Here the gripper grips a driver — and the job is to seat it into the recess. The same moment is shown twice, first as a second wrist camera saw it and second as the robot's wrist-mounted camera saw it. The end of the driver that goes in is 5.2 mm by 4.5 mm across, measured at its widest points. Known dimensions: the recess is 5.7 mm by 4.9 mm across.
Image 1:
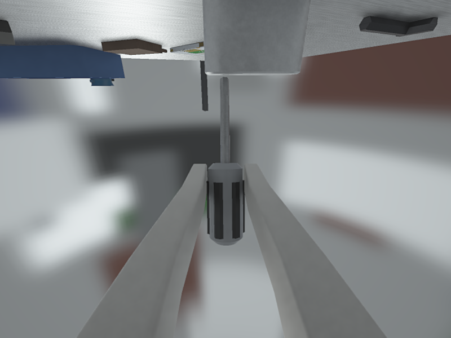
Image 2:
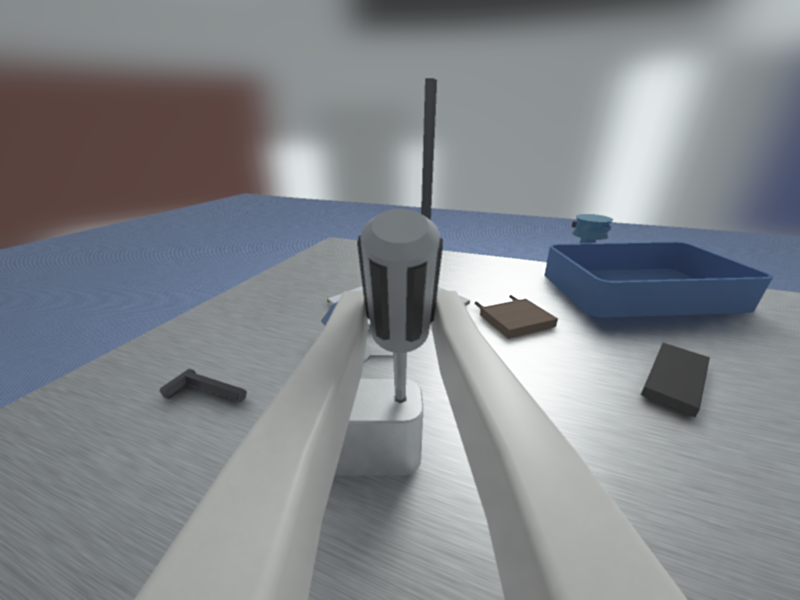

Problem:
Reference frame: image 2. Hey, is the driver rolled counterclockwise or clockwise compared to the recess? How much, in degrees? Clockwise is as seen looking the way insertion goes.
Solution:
Unclear from this view: probably between 13° counterclockwise and 42° counterclockwise. A closer look or another angle would help.
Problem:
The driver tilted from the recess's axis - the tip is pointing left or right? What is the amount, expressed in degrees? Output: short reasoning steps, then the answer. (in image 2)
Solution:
Tip at (400, 395)
50 mm back along its center line: (400, 328)
If it were straight, that would be at (400, 295)
The difference has a component of 0.2 px left
At about 2.77 px/mm, that's 0.2 / 2.77 = 0.1 mm
Its rear end leans asin(0.1 / 50) = 0° that way
Answer: 0°
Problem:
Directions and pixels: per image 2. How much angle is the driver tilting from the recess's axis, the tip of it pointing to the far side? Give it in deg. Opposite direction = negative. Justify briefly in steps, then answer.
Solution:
If it were straight, the driver would be seen about 47° from end-on
It's seen about 26° from end-on
Its rear end leans 47 - 26 = 21° to the near side, so its tip points to the far side
Answer: +21
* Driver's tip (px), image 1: (224, 78)
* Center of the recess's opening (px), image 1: (224, 74)
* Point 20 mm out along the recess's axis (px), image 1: (224, 111)
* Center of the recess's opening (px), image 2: (400, 398)
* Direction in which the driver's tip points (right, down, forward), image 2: [0.01, 0.65, 0.76]
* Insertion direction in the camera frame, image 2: [0.00, 0.89, 0.46]
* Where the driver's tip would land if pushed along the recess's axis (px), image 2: (400, 398)
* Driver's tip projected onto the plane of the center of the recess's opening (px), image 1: (224, 74)
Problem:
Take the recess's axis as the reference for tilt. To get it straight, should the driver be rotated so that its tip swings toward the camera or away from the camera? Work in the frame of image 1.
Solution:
Toward the camera
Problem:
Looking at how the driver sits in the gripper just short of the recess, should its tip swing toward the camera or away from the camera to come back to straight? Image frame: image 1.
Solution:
Its tip should swing 22° toward the camera.
